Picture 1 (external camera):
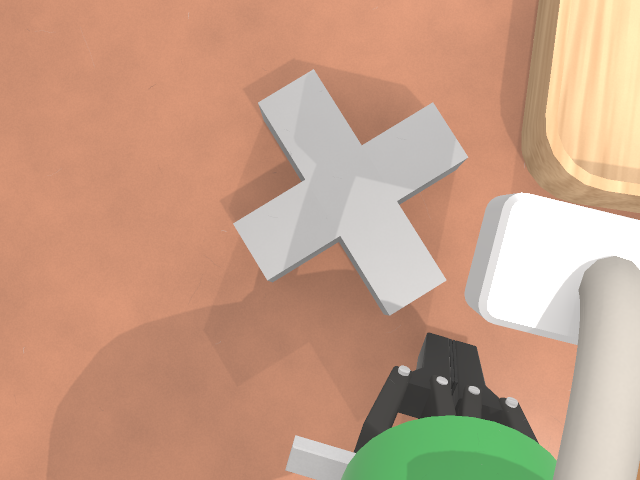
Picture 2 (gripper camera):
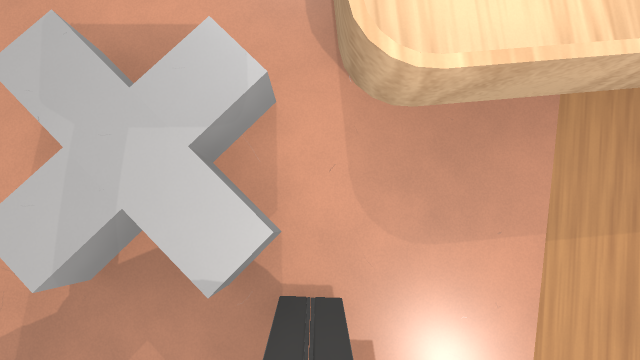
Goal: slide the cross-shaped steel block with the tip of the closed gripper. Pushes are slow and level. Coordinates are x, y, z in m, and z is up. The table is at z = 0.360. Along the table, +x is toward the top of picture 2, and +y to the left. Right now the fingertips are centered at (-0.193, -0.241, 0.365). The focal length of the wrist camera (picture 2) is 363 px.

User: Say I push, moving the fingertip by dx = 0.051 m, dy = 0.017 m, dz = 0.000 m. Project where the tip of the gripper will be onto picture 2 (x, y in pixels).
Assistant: (265, 175)

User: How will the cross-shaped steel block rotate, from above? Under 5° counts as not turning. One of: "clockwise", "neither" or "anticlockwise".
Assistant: anticlockwise

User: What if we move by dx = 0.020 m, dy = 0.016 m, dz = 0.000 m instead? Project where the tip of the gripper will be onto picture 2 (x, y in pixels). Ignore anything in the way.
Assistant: (266, 257)

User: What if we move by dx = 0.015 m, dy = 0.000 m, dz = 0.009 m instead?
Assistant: (310, 272)

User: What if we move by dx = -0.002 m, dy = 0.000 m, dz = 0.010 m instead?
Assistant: (309, 327)
